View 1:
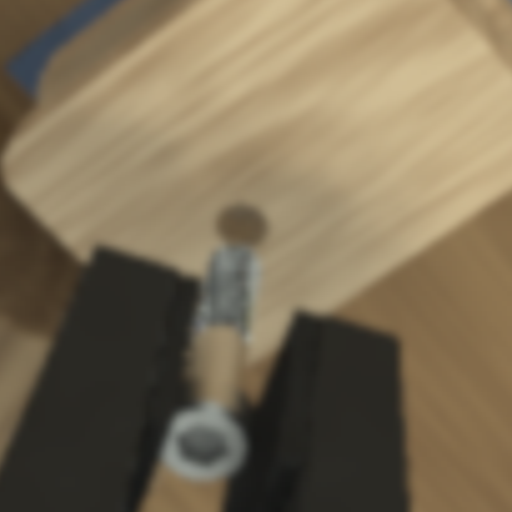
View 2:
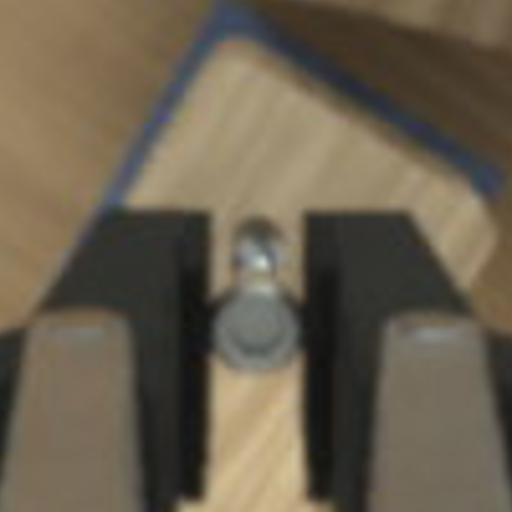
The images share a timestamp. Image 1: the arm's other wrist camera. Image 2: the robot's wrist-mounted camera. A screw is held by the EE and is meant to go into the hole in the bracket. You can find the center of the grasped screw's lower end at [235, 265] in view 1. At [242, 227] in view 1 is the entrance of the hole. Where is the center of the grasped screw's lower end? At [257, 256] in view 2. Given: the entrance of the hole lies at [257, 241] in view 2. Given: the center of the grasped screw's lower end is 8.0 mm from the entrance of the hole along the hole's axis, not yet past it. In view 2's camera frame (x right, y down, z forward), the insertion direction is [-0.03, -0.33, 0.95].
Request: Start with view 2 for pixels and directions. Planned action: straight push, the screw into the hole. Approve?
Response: Yes. It's lined up and straight, so push it straight in.
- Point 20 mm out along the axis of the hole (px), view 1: [224, 326]
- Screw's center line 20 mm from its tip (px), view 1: [215, 373]
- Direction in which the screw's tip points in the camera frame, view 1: [0.00, -0.41, 0.91]
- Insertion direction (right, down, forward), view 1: [0.00, -0.41, 0.91]
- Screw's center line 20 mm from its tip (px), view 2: [256, 301]
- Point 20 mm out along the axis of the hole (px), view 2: [257, 283]
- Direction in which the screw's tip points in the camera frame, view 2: [-0.03, -0.33, 0.95]
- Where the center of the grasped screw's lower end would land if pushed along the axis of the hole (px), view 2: [257, 240]
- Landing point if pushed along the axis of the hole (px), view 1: [241, 227]

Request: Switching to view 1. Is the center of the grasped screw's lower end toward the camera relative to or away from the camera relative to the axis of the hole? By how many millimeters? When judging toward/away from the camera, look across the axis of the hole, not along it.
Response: Away, 0.1 mm
